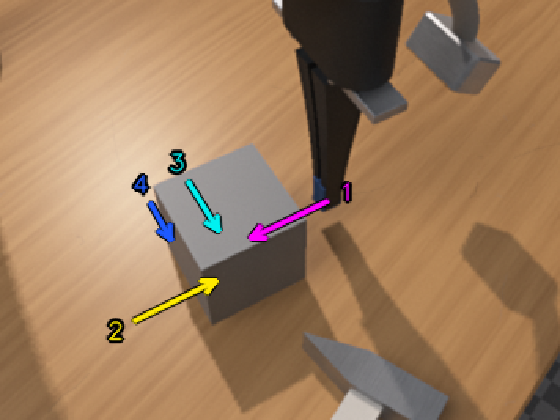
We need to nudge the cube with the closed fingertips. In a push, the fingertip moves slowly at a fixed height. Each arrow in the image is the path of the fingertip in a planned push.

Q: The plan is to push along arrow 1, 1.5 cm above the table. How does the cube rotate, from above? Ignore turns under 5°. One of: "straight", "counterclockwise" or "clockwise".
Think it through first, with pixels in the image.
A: The push goes from (326, 201) to (251, 237).
In the image, it goes mostly left.
The center of mass is at (232, 233). Projected to the push's height, it's at (234, 247).
The push's line passes through the center of mass.
Pushing left, through the center of mass, slides it with almost no turn.
Answer: straight
